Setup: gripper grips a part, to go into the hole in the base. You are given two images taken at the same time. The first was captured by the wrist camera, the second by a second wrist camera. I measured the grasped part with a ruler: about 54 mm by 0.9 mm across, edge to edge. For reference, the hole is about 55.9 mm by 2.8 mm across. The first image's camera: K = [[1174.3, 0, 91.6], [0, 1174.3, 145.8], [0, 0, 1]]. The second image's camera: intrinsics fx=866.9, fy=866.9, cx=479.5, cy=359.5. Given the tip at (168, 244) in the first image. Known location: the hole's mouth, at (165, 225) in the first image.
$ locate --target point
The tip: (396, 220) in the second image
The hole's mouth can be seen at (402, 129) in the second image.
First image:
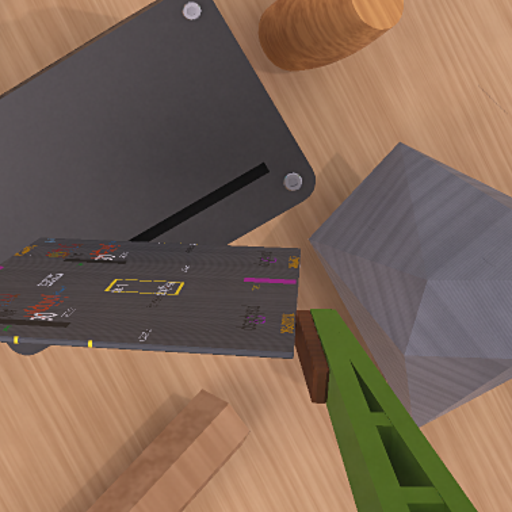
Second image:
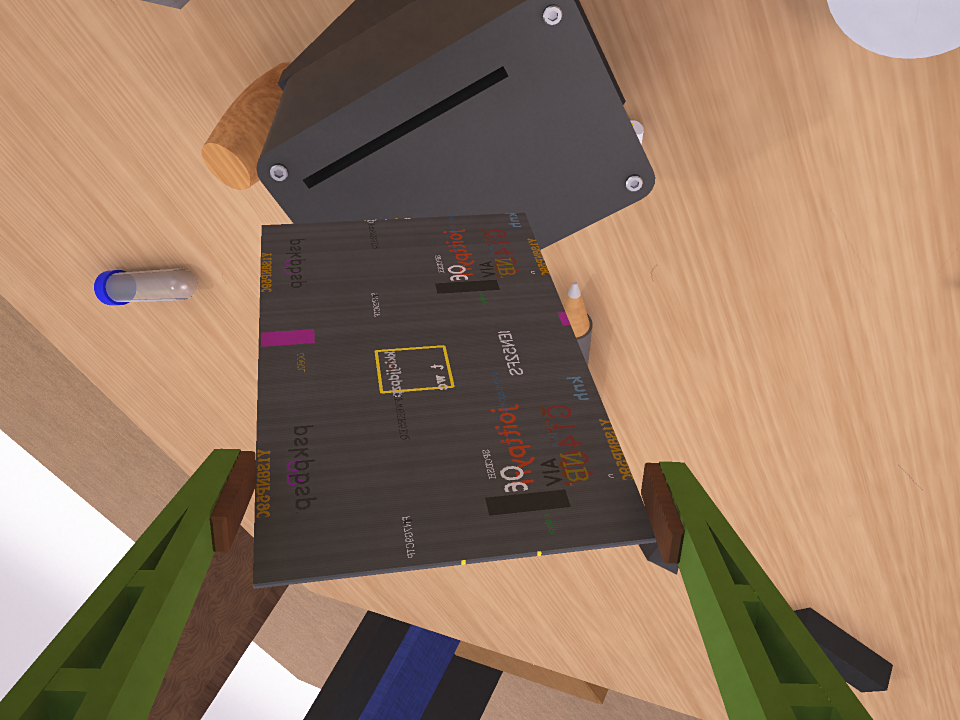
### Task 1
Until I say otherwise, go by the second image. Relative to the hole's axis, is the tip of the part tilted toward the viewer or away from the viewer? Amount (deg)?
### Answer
3° toward

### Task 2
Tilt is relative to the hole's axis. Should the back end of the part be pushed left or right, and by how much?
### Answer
Left, 7°

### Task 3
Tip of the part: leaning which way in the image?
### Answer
Left

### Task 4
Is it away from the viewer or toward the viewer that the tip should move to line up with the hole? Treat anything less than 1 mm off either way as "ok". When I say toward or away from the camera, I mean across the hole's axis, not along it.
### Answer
Toward

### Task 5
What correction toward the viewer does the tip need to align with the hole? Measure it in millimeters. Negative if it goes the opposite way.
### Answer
4.0

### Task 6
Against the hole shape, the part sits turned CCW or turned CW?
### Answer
CW

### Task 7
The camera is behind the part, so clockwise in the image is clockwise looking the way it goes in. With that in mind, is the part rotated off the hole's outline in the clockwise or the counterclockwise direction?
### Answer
It's rotated off in the clockwise direction.

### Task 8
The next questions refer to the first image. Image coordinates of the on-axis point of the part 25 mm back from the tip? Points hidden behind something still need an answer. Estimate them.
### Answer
(151, 265)

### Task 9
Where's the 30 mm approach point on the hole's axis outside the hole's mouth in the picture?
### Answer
(165, 254)

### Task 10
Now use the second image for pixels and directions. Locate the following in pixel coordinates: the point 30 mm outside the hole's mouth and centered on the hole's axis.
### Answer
(399, 185)

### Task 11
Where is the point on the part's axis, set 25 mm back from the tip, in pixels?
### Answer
(410, 291)

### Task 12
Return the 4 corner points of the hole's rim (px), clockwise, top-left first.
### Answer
(302, 179), (503, 65), (508, 76), (308, 188)

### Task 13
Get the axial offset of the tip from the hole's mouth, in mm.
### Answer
37.9

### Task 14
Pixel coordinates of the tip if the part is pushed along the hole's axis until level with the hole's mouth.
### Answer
(400, 145)

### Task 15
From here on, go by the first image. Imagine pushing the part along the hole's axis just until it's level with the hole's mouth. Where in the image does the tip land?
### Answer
(167, 209)

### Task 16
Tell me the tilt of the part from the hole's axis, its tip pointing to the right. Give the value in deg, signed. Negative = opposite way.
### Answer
7

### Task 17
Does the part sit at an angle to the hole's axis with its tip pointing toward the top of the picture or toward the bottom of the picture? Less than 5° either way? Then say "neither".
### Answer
neither

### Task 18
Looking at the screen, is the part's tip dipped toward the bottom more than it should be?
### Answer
Yes
